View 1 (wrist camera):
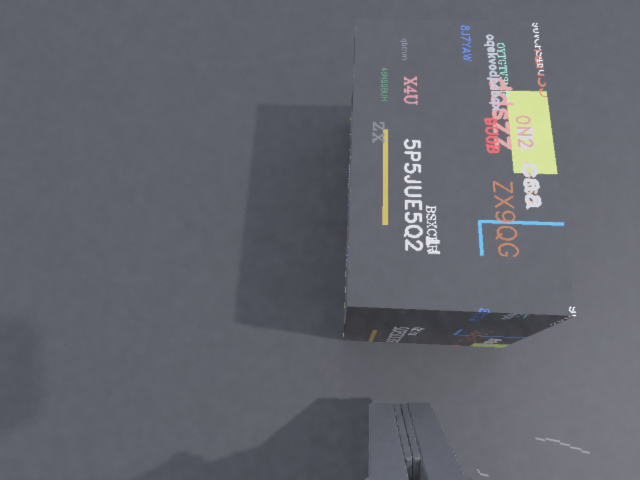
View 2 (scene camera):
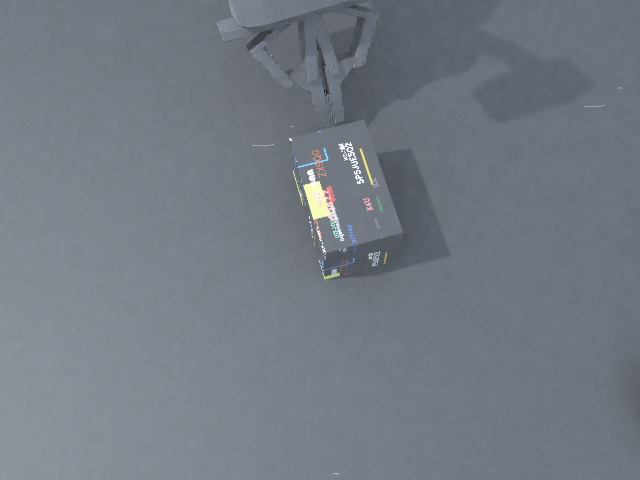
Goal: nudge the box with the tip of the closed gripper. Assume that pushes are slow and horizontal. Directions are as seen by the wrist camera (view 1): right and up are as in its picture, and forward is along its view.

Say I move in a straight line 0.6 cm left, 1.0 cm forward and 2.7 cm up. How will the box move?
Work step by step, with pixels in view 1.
The push goes from (399, 421) to (370, 303).
In view 1, it goes mostly up.
The center of mass is at (433, 192). Projected to the push's height, it's at (429, 202).
The push's line passes left of the center of mass.
Pushing up, left of the center of mass, turns it clockwise.
Answer: It slides, and turns clockwise by about 5° (seen from above).

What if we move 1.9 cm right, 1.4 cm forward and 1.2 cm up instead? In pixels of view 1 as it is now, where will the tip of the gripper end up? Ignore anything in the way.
(460, 357)
